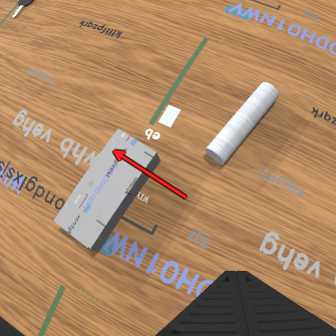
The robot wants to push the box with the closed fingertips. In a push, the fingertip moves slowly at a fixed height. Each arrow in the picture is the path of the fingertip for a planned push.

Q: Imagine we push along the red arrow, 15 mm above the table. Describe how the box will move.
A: It slides, and turns counterclockwise by about 40° (seen from above).
